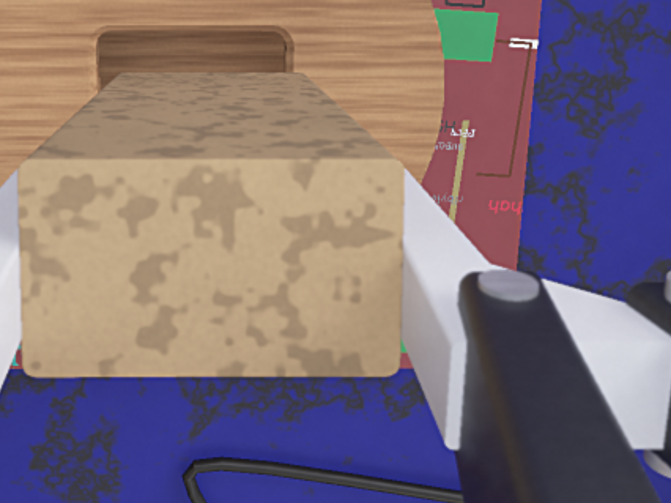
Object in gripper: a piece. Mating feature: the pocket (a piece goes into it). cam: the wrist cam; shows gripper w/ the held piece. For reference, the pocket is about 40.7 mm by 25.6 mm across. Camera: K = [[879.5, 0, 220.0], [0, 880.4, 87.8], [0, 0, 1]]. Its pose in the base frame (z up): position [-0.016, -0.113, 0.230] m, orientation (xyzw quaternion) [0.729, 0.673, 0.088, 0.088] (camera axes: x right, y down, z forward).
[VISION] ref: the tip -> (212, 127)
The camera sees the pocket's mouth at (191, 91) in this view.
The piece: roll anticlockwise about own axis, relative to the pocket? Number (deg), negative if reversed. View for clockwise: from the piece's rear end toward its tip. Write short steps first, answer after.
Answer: Across its tip, its midline runs from (117, 127) to (306, 127)
Matched to the pocket, that would run from (117, 127) to (306, 127)
So it's rolled about 0°
So: 0

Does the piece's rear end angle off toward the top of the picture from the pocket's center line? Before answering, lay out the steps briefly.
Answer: Tip at (212, 127)
50 mm back along its center line: (211, 185)
If it were straight, that would be at (212, 233)
The difference has a component of 46.8 px toward the top of the picture
At about 6.82 px/mm, that's 46.8 / 6.82 = 6.9 mm
Its rear end leans asin(6.9 / 50) = 8° that way, so its tip points toward the bottom of the picture
So: Yes

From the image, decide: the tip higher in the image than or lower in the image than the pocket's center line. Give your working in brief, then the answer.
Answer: Tip at (212, 127), pocket at (191, 91)
Gap along the axis ≈ 20.5 mm
Pushed straight in, it lands at (211, 99)
Its miss has a component of 8.8 px toward the bottom of the picture
Scale that way ≈ 4.5 px/mm
Offset = 8.8 / 4.5 = 2.0 mm
So: Lower

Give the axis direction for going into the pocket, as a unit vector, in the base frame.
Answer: [0.00, 0.00, -1.00]

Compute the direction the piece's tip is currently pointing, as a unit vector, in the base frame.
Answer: [0.14, -0.01, -0.99]

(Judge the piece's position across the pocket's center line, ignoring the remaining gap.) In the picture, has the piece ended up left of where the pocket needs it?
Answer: No

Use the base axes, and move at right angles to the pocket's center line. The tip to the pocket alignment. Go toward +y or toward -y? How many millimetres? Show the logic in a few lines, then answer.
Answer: Move to the right ≈ -4.4 mm, along [0.08, 1.00, 0.00]
Move toward the bottom of the picture ≈ -1.9 mm, along [1.00, -0.08, 0.00]
y: -4.4 × 1.0 + -1.9 × -0.08 = -4.2 mm
So: -y, 4.2 mm

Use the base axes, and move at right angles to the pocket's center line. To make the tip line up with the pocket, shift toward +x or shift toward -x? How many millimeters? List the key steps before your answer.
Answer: Move to the right ≈ -4.4 mm, along [0.08, 1.00, 0.00]
Move toward the bottom of the picture ≈ -1.9 mm, along [1.00, -0.08, 0.00]
x: -4.4 × 0.08 + -1.9 × 1.0 = -2.3 mm
So: -x, 2.3 mm
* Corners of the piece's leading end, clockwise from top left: (116, 72), (307, 72), (305, 182), (117, 182)
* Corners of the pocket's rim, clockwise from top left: (94, 32), (287, 32), (284, 147), (98, 147)
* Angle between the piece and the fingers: 7 degrees
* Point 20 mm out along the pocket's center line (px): (188, 117)
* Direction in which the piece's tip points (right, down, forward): [-0.01, -0.11, 0.99]
